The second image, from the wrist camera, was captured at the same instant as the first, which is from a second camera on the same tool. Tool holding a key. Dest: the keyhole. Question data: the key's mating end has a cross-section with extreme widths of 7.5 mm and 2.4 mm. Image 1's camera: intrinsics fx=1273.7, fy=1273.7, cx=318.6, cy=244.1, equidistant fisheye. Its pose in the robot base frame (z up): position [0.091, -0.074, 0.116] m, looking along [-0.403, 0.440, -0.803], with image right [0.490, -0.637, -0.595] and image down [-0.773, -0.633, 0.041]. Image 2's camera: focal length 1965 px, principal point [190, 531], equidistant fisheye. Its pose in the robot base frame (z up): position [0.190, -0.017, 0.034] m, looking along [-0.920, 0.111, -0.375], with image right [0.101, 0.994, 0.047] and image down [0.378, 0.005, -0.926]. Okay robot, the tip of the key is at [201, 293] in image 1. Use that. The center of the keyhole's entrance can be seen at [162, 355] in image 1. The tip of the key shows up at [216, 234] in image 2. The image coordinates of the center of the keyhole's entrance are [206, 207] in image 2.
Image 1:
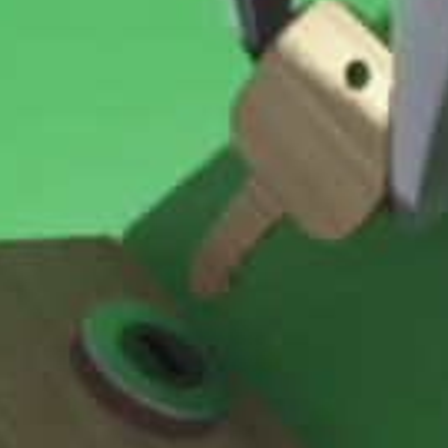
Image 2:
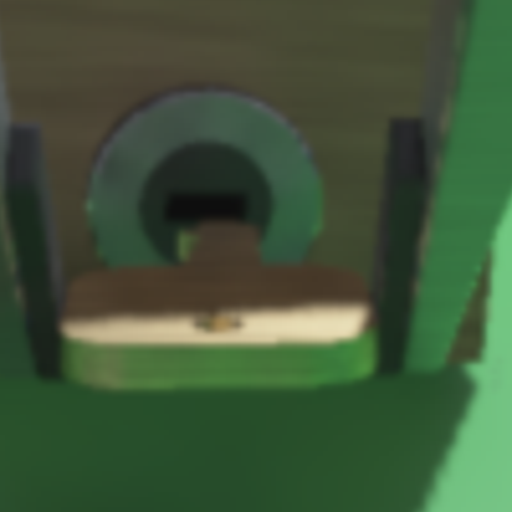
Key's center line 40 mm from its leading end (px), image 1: [374, 62]
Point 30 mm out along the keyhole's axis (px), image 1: [266, 180]
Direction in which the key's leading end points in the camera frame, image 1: [-0.55, 0.70, 0.46]
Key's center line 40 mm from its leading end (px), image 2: [218, 354]
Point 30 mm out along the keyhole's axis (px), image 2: [244, 285]
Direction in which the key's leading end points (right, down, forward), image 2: [0.01, -0.37, 0.93]
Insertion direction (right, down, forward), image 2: [-0.10, -0.38, 0.92]
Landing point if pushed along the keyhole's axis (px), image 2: [203, 207]
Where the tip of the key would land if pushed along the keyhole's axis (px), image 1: [163, 356]

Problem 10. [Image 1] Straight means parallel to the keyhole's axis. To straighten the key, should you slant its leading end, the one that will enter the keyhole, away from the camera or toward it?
toward

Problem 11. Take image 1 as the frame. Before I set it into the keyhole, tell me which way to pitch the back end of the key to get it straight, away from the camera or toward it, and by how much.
Away from the camera by 4°
